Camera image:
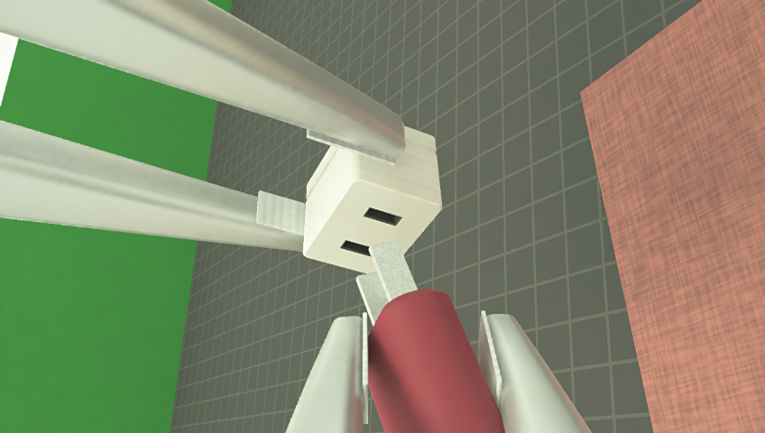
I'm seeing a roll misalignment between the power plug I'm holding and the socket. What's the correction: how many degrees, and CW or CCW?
14° CW

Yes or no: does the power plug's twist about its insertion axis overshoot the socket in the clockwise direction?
No

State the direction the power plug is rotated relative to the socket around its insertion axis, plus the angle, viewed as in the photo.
counterclockwise, 14°

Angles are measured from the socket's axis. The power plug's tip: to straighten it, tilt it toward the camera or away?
Away, by 9°.

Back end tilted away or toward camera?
away

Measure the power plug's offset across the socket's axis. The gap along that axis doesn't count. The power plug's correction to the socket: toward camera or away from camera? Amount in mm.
Away from camera, 2.0 mm.

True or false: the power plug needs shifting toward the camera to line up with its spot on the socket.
False

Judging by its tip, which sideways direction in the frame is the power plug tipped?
Left

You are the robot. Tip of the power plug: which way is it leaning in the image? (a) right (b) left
b

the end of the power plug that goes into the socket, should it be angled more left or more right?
right

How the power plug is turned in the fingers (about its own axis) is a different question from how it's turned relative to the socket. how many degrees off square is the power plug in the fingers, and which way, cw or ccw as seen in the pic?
14° cw

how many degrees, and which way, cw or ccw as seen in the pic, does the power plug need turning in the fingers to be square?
14° ccw

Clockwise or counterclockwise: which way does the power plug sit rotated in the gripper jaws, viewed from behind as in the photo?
Clockwise

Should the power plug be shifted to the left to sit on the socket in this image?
Yes
